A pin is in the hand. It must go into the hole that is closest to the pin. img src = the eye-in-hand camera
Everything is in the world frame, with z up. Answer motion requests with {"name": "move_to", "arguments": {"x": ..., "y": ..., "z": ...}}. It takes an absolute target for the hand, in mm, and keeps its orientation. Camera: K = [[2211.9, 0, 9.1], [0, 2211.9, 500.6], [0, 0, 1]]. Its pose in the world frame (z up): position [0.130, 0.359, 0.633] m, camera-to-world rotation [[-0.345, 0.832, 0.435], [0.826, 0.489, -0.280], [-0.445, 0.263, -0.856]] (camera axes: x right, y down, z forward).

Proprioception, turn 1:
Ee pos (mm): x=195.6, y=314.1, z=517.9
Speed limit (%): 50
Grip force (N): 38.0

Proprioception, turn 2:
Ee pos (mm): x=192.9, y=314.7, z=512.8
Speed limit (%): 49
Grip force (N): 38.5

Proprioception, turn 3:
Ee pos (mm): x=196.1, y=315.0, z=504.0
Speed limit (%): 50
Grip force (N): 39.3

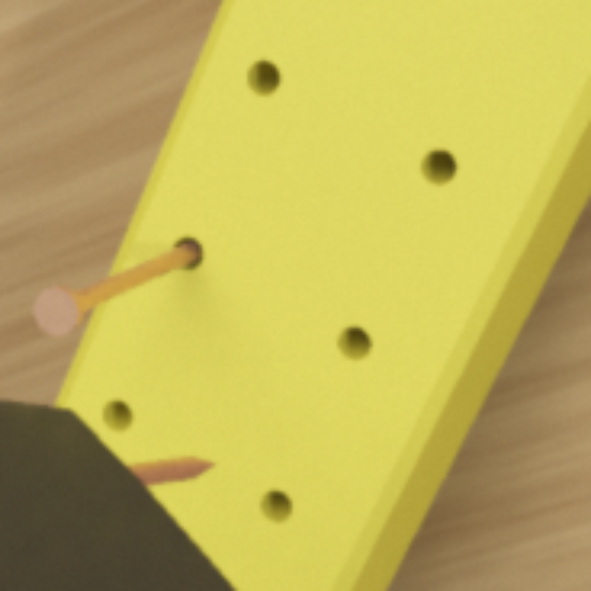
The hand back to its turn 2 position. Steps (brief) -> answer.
Now at x=196.1, y=315.0, z=504.0
Move by x=-3.2, y=-0.3, z=8.8
x: 196.1 - 3.2 = 192.9
y: 315.0 - 0.3 = 314.7
z: 504.0 + 8.8 = 512.8
Final answer: {"name": "move_to", "arguments": {"x": 192.9, "y": 314.7, "z": 512.8}}
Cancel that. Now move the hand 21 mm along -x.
{"name": "move_to", "arguments": {"x": 175.1, "y": 315.0, "z": 504.0}}
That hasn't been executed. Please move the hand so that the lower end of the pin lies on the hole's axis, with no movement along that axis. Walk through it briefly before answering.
Now at x=196.1, y=315.0, z=504.0
Move by x=0.0, y=-2.2, z=0.0
x: 196.1 + 0.0 = 196.1
y: 315.0 - 2.2 = 312.8
z: 504.0 + 0.0 = 504.0
Final answer: {"name": "move_to", "arguments": {"x": 196.1, "y": 312.8, "z": 504.0}}
